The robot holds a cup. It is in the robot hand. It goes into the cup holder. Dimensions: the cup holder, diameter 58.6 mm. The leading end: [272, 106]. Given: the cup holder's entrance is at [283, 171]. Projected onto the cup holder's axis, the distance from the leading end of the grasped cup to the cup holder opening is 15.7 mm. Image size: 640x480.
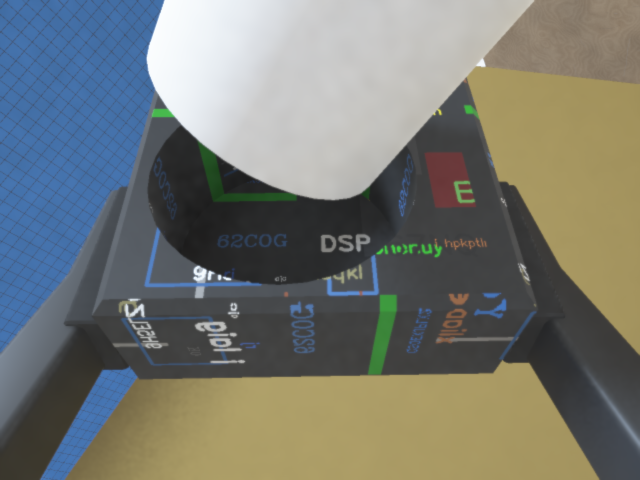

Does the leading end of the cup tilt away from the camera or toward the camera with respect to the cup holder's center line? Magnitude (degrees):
6° toward
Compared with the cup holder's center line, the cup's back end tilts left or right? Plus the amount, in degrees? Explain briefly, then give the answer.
Leading end at [272, 106]
20 mm back along its center line: [325, 17]
If it were straight, that would be at [263, 9]
The difference has a component of 62.1 px right
At about 5.85 px/mm, that's 62.1 / 5.85 = 10.6 mm
Its back end leans asin(10.6 / 20) = 32° that way, so its leading end points left
Final answer: 32° right
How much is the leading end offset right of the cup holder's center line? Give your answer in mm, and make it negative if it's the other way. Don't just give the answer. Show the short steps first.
Leading end at [272, 106], cup holder at [283, 171]
Gap along the axis ≈ 15.7 mm
Pushed straight in, it lands at [277, 163]
Its miss has a component of 4.5 px left
Scale that way ≈ 4.53 px/mm
Offset = 4.5 / 4.53 = 1.0 mm
Final answer: -1.0
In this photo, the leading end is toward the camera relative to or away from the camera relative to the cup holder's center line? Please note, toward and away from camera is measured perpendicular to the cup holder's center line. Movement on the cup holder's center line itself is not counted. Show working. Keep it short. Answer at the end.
Leading end at [272, 106], cup holder at [283, 171]
Gap along the axis ≈ 15.7 mm
Pushed straight in, it lands at [277, 163]
Its miss has a component of 7.7 px away from the camera
Scale that way ≈ 3.23 px/mm
Offset = 7.7 / 3.23 = 2.4 mm
Final answer: Away
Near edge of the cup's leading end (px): [287, 191]
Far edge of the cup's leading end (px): [262, 45]
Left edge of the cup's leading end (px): [148, 50]
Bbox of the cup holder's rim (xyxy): [147, 88, 416, 283]
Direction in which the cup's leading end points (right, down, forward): [-0.52, 0.62, 0.59]
